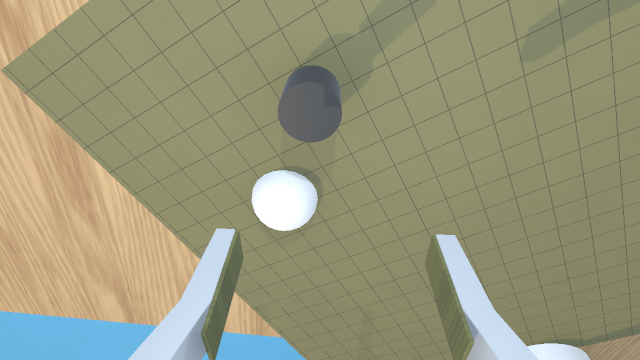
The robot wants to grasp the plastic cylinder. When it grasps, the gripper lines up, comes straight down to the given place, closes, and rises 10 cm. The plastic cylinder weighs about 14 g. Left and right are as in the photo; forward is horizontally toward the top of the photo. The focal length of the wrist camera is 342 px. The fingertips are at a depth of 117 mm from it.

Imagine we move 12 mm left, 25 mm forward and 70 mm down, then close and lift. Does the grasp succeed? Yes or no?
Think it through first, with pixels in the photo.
Open fingertips: (241, 99) and (377, 102)
Their height above the table: 12 mm
Way in: clear.
The fingers overlap it by 13 mm from their tips.
Width at the pads: 28 mm
Once gripped, the pads press on it head-on.
Weight: about 14 g
Center of mass: (311, 103), 1 mm horizontally from the middle of where it's gripped
The pads can hold that.
Answer: Yes

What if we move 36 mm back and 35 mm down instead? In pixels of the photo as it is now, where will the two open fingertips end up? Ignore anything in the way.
(266, 244) and (397, 247)

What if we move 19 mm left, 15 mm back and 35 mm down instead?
(221, 210) and (362, 214)

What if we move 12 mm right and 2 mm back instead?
(277, 249) and (462, 254)

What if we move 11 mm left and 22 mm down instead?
(225, 203) and (386, 207)
